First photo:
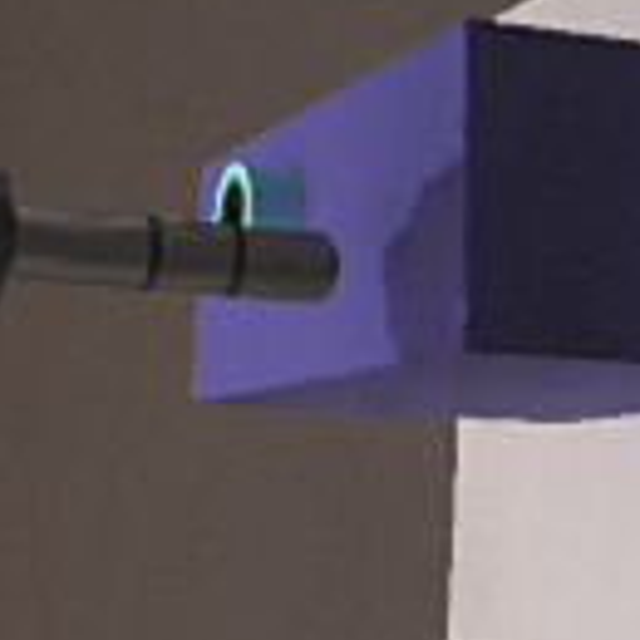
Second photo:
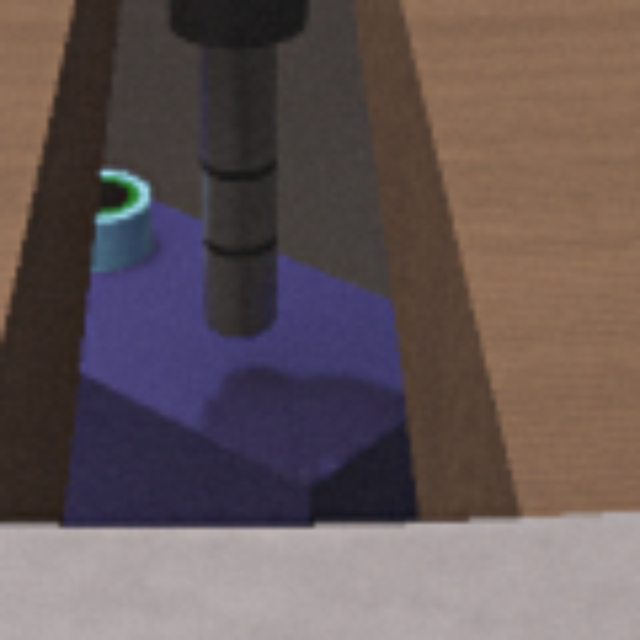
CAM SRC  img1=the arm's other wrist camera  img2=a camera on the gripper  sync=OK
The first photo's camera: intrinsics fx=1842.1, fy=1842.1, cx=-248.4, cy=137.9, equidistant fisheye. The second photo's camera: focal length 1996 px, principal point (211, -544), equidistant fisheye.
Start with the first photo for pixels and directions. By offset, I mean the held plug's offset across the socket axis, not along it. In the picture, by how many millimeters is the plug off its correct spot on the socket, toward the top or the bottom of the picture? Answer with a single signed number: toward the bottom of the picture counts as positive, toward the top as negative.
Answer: +4.2 mm

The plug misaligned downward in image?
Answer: Yes

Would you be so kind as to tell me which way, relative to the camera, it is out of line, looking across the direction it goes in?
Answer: Toward the camera

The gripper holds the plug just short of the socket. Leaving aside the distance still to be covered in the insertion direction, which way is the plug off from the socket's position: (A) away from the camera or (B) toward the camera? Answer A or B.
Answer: B
